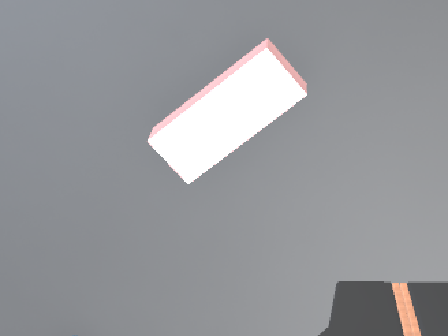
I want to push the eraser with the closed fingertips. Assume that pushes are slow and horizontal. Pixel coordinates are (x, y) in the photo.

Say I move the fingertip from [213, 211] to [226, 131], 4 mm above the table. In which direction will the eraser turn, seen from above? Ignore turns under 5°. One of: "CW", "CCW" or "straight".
CW
